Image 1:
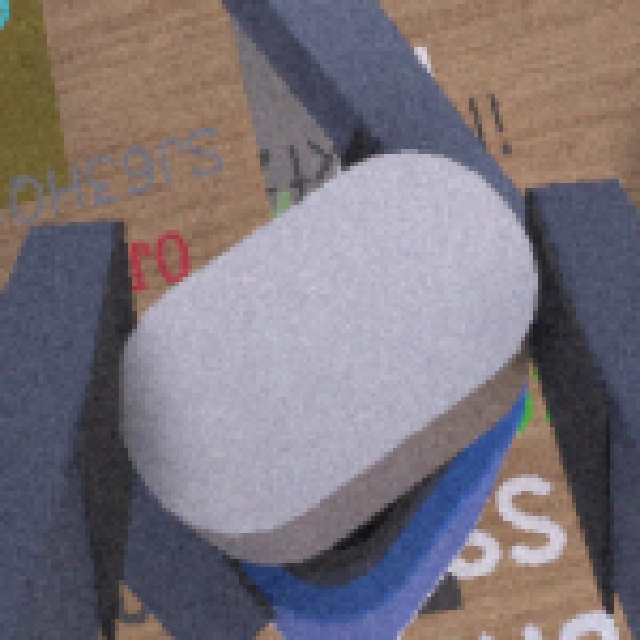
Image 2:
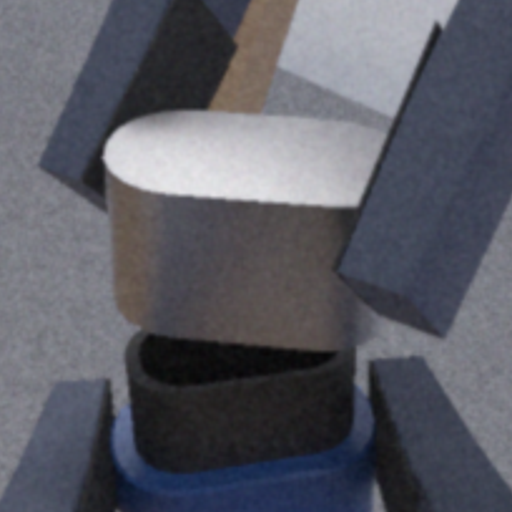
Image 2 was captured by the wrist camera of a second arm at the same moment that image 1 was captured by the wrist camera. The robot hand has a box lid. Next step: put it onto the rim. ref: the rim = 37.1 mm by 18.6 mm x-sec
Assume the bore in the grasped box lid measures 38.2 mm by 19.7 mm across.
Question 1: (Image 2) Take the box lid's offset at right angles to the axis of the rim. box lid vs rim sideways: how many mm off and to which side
2 mm, right

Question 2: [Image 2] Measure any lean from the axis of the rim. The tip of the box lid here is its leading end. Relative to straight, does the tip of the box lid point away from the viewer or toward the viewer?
away

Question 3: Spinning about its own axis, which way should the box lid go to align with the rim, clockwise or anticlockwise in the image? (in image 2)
It should go anticlockwise.

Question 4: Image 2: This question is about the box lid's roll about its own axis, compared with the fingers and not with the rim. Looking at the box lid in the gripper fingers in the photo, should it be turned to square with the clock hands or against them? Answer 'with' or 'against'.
with

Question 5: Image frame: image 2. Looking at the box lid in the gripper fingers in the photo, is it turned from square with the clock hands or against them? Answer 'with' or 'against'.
against

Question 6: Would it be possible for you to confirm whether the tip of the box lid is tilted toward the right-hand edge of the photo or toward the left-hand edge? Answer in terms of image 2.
It is tilted toward the left-hand edge.

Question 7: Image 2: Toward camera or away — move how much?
2 mm away from the camera.

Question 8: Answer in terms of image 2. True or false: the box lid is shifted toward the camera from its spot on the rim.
True

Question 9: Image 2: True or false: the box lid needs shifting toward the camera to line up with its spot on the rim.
False
